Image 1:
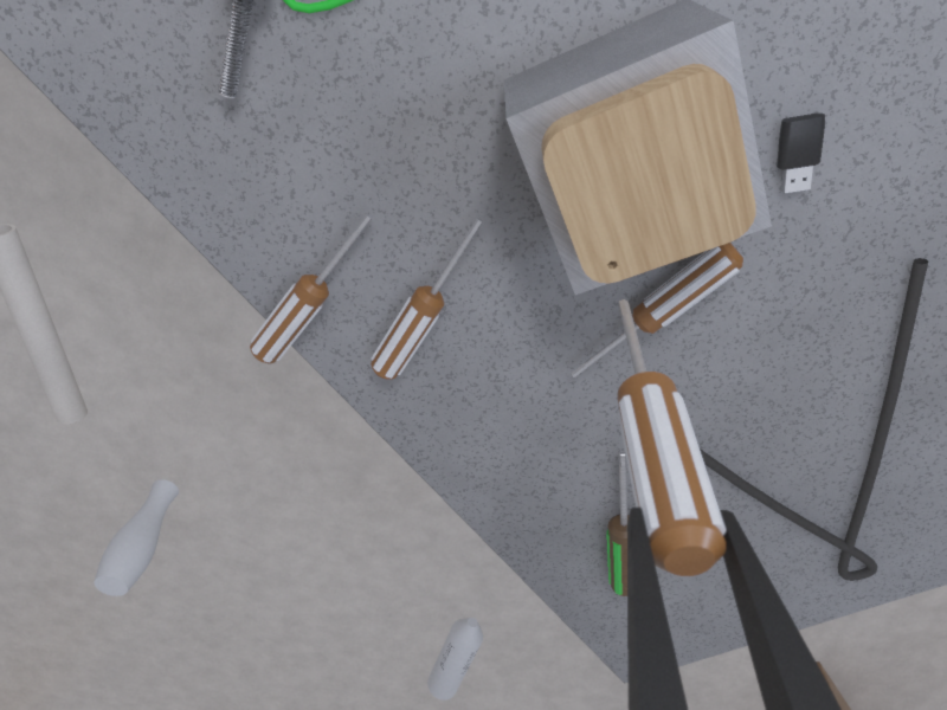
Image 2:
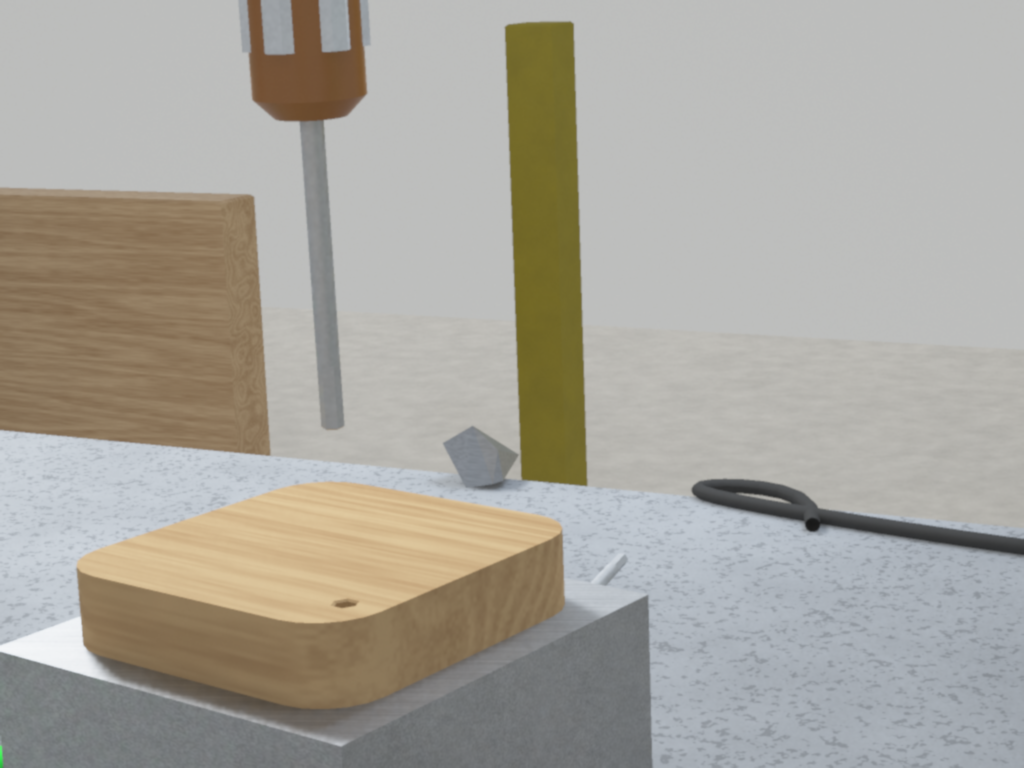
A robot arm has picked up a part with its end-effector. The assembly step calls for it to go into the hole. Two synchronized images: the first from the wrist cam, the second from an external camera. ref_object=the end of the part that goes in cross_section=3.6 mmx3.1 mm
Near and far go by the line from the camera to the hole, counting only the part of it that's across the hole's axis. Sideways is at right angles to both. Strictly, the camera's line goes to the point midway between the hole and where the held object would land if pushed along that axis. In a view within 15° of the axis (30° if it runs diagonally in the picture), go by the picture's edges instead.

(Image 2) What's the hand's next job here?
Twist the part 23° counterclockwise, as seen from its tail end. Shift the part 0.001 m away from the camera. Then guide it straight in.

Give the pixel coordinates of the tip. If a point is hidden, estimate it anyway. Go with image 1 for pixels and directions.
(623, 303)

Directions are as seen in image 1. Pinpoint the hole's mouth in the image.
(612, 265)

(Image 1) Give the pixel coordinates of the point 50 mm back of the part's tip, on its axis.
(646, 393)

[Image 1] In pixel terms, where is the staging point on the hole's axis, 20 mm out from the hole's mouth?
(620, 290)

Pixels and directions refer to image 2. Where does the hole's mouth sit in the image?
(345, 603)

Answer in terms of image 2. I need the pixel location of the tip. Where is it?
(333, 427)

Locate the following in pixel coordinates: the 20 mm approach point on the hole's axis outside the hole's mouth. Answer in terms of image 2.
(338, 479)

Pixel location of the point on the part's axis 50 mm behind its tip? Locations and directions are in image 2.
(310, 99)

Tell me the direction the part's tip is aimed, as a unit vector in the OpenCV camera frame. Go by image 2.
[0.04, 0.97, 0.24]

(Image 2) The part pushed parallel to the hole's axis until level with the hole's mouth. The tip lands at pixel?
(343, 604)

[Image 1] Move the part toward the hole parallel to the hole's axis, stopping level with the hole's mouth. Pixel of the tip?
(611, 266)
